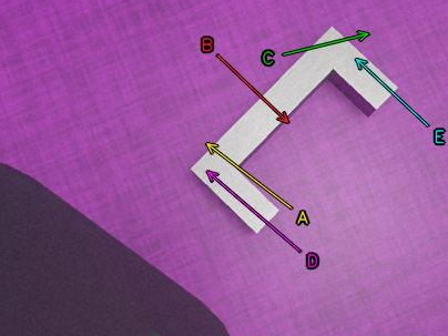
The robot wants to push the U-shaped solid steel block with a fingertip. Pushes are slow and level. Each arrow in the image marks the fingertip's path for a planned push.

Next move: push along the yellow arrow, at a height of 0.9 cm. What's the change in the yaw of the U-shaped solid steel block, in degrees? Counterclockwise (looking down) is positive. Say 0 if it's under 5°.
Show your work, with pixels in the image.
The push goes from (291, 208) to (207, 144).
In the image, it goes mostly left.
The center of mass is at (284, 122).
The push's line passes below the center of mass.
Pushing left, below the center of mass, turns it clockwise.
Answer: -24
